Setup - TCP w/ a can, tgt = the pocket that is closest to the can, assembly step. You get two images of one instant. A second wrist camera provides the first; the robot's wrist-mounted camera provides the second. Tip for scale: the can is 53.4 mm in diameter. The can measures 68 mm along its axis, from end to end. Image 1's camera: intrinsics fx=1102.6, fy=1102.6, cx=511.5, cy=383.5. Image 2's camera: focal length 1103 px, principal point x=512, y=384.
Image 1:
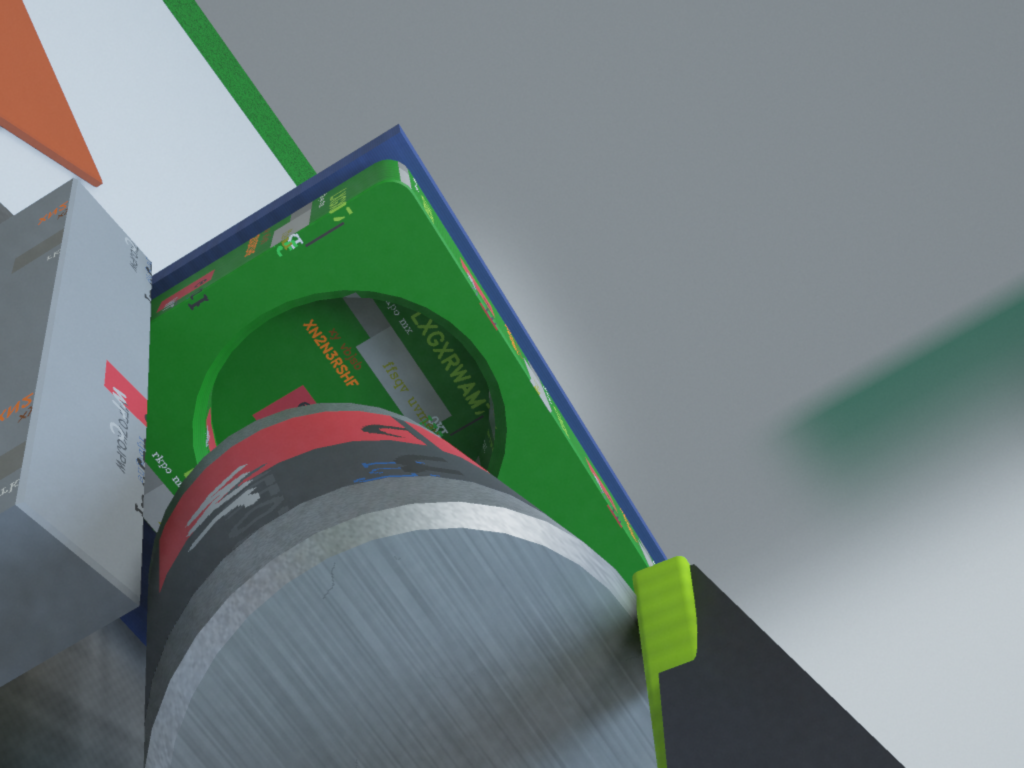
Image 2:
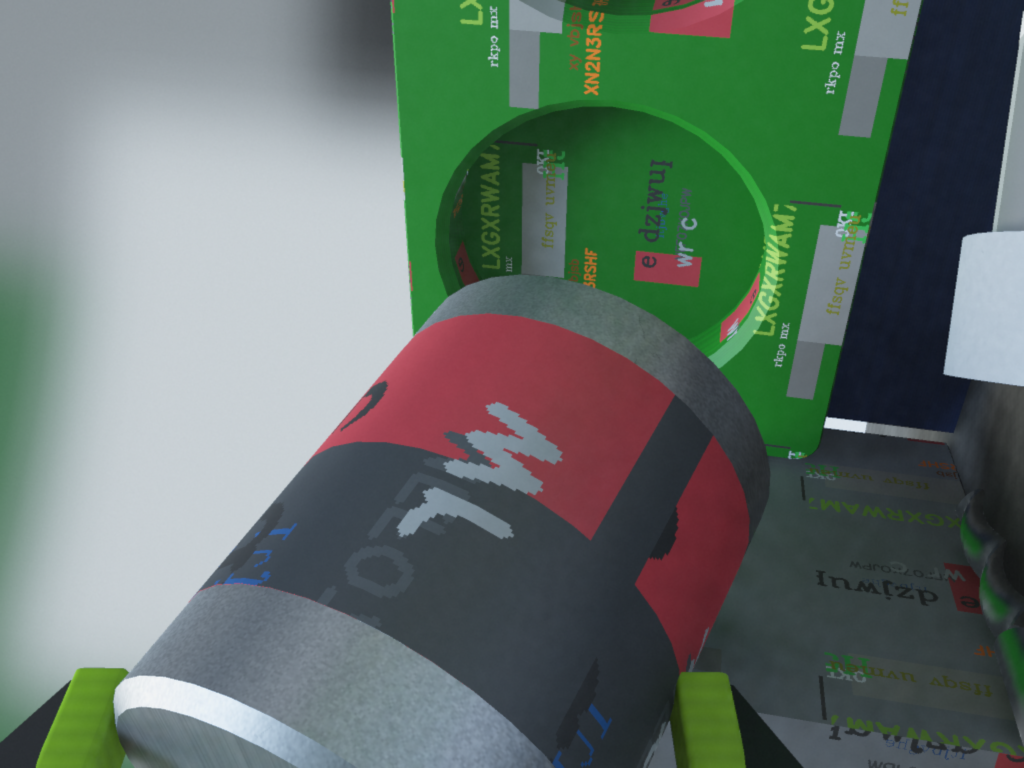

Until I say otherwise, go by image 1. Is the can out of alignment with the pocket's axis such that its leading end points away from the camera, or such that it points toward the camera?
away
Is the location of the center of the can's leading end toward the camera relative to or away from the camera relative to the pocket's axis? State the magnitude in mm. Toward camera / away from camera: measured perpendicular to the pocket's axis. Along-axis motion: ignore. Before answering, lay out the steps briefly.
Image 1: leading end at x=329, y=571, pocket at x=352, y=438
Image 2: leading end at x=590, y=421, pocket at x=601, y=262
Let g be the gap along the axis, d the offset away from image 1's camera, and s the offset to the right in image 1
s ≈ -3.3 mm
In image 1 it looks 20.6 mm out along the axis: 0.44 g + 0.9 d + 0.02 s = 20.6
In image 2 it looks 22.0 mm out along the axis: 0.53 g - 0.76 d - 0.36 s = 22.0
Solving: g = 42.4 mm, d = 2.2 mm
Answer: away, 2.2 mm
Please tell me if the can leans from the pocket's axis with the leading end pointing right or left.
left
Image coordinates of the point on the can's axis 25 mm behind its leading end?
x=357, y=625
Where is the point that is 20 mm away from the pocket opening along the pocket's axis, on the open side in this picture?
x=352, y=488
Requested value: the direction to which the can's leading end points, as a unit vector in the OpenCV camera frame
[-0.30, -0.13, 0.94]
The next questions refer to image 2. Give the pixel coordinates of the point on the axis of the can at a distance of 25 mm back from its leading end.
x=507, y=552
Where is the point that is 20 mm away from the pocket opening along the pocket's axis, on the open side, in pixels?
x=584, y=328
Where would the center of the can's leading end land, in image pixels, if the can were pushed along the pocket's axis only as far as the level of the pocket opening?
x=625, y=264
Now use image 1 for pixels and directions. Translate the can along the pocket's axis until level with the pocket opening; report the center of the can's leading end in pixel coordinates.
x=335, y=449
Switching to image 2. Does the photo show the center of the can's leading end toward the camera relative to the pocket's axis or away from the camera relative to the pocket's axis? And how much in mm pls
toward, 0.7 mm
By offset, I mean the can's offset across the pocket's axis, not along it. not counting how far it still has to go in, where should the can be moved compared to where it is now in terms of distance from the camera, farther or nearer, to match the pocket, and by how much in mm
farther, 0.7 mm
